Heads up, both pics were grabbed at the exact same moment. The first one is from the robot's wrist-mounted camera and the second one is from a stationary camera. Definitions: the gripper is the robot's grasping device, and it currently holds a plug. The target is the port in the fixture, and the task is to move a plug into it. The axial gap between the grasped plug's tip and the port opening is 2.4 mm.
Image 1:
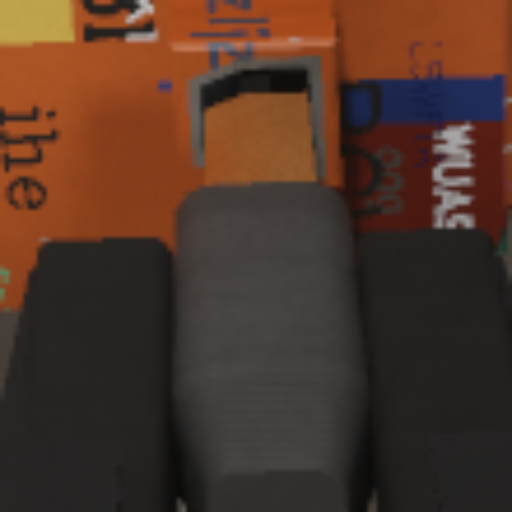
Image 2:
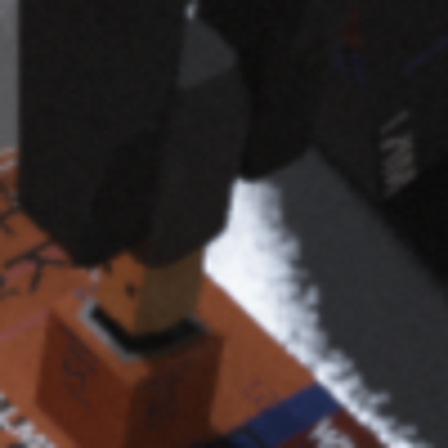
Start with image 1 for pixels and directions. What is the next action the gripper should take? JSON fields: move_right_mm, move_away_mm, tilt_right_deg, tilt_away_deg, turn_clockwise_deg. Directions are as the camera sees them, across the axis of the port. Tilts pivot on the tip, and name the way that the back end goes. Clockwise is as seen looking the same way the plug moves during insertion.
{"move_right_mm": 0.0, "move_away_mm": 0.0, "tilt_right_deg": 0, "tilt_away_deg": 0, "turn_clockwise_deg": 0}
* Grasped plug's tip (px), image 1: (257, 140)
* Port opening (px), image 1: (256, 120)
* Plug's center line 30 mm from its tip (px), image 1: (274, 460)
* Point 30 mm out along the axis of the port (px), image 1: (273, 429)
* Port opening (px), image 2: (138, 318)
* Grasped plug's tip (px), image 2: (141, 302)
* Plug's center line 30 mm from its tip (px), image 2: (179, 87)
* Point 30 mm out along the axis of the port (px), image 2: (176, 104)
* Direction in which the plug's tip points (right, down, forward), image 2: [-0.19, 0.60, 0.78]
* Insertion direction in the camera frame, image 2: [-0.19, 0.60, 0.78]
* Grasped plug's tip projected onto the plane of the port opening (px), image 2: (138, 318)
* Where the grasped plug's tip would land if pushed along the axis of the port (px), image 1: (256, 120)
